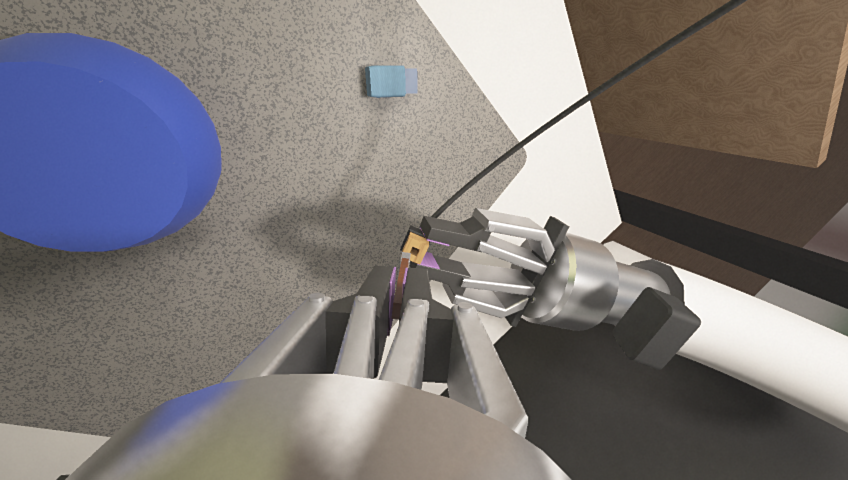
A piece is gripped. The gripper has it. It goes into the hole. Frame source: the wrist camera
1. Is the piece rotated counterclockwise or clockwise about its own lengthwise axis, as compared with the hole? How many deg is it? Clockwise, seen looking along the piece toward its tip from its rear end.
Can't tell exactly from this view: somewhere between 10.0 degrees clockwise and 23.0 degrees counterclockwise. I'd look again from closer, or from another side.

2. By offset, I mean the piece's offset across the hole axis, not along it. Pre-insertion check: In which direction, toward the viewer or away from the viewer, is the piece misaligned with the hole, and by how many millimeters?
Toward the viewer, 6 mm

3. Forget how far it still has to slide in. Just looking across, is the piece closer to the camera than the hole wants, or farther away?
closer

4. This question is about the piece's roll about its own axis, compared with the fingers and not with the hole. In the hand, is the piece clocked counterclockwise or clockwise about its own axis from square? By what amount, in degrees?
Hard to tell from this view: probably between 33.0 degrees clockwise and 1.0 degrees counterclockwise. I'd look again from closer, or from another side.
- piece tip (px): [406, 256]
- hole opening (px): [414, 251]
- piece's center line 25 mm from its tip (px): [402, 274]
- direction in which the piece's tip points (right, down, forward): [0.01, -0.33, 0.94]
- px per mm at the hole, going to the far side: 1.5
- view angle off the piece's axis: 21.8 degrees
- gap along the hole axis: 26 mm
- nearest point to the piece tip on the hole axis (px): [411, 267]
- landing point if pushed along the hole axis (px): [409, 241]
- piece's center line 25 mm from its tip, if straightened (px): [401, 274]
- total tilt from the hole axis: 1.4 degrees
